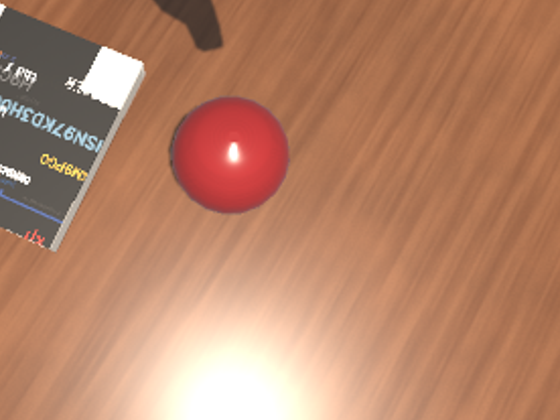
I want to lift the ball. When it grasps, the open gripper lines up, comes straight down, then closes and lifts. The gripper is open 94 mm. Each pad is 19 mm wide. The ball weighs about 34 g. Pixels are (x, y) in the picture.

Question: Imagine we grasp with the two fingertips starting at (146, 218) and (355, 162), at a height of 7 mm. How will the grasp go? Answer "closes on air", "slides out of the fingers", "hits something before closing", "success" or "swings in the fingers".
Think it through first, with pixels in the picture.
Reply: Way in: clear.
The fingers overlap it by 40 mm from their tips.
Width at the pads: 46 mm
Once gripped, the pads press on it about 10° from head-on.
Weight: about 34 g
Center of mass: (230, 155), 14 mm horizontally from the middle of where it's gripped
The pads can hold that.
Answer: success
